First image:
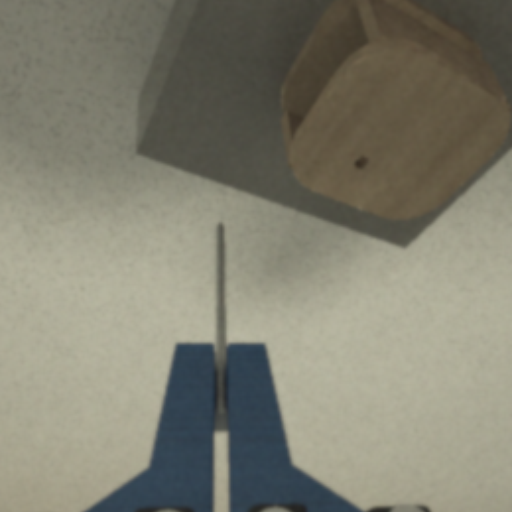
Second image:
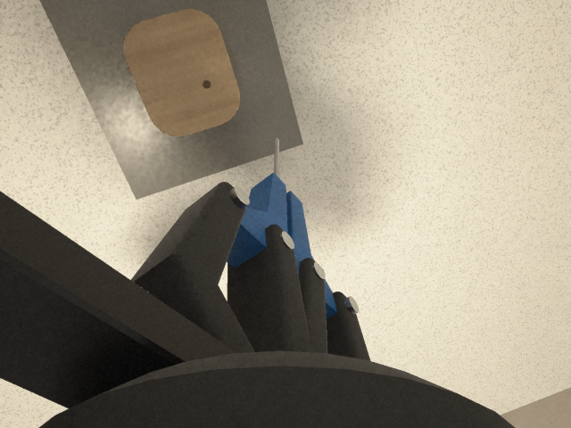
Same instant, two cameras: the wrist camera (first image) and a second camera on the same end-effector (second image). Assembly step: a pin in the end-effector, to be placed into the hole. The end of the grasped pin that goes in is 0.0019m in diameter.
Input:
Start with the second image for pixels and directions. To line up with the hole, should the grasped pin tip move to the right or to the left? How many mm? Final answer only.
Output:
27.2 mm left
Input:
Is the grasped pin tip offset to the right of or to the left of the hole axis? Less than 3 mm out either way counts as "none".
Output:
Right
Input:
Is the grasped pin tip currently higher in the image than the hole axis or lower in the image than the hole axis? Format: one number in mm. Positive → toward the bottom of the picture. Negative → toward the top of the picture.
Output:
21.0
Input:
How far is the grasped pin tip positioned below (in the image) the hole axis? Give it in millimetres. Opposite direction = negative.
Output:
21.0
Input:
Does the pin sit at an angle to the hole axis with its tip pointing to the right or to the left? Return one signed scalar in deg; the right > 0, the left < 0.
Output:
11
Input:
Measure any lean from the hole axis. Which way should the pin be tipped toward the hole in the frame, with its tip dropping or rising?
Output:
dropping
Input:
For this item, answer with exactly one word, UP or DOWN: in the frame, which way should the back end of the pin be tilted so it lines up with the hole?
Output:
UP
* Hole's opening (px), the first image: (361, 162)
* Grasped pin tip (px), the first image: (220, 221)
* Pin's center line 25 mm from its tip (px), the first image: (220, 285)
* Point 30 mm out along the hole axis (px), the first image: (387, 261)
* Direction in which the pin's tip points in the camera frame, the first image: [-0.06, -0.67, 0.74]
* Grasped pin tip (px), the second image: (276, 137)
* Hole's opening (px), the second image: (206, 84)
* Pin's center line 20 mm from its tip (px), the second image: (276, 158)
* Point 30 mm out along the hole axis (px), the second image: (208, 87)
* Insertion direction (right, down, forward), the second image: [-0.21, -0.36, 0.91]
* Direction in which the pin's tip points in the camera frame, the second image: [-0.02, -0.56, 0.83]
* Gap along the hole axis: 11.3 mm
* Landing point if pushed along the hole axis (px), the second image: (271, 133)
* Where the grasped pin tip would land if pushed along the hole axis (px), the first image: (218, 187)
